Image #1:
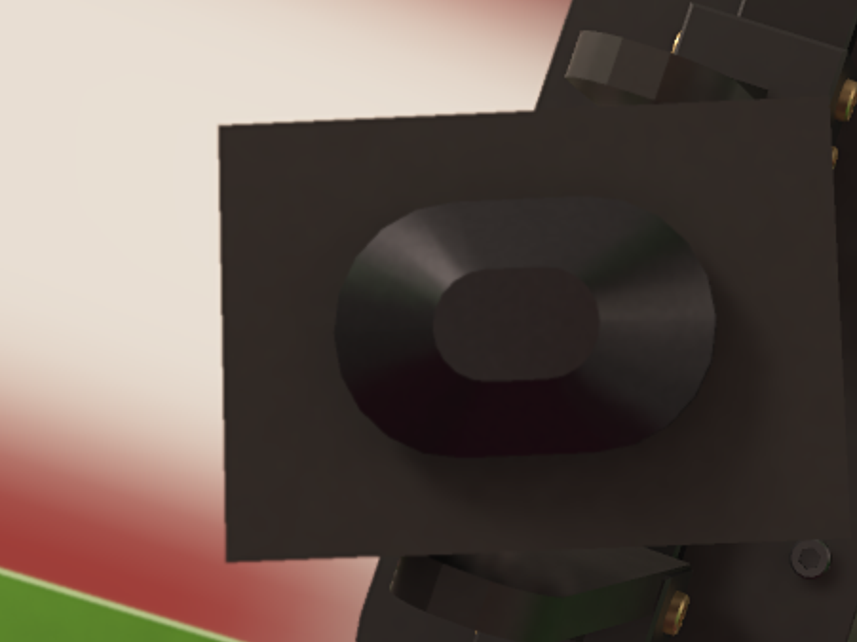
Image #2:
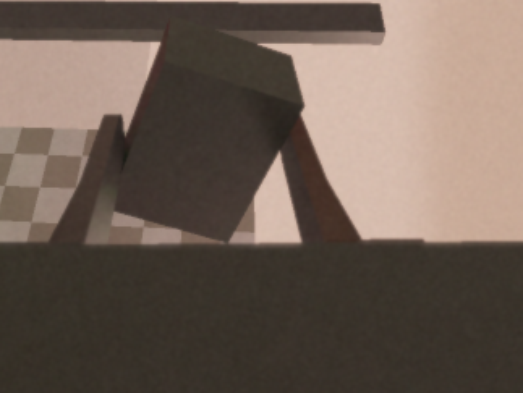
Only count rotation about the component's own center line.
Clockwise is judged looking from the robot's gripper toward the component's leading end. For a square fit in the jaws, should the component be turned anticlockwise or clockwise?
anticlockwise
